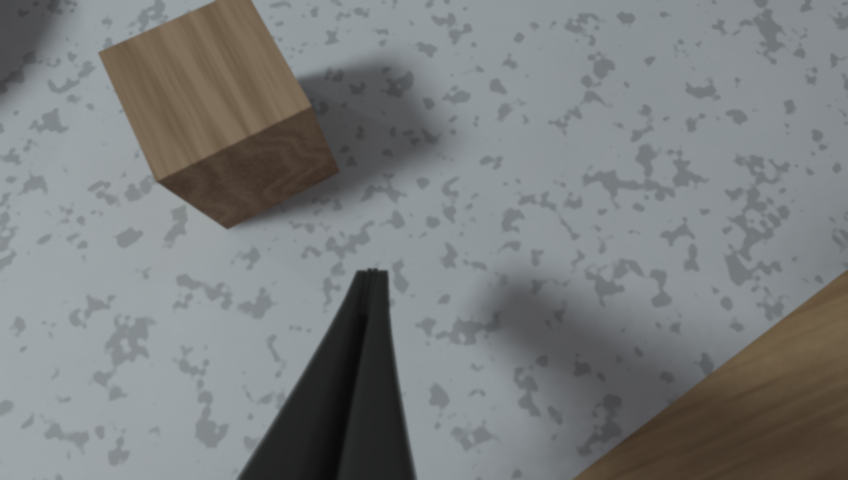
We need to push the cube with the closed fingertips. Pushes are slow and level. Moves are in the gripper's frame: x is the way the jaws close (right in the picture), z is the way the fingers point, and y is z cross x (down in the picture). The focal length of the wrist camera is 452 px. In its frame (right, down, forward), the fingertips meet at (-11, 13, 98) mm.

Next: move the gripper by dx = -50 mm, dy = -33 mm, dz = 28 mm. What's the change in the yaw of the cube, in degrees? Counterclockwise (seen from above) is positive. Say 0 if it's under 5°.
-34

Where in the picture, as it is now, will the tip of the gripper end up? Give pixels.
(172, 121)
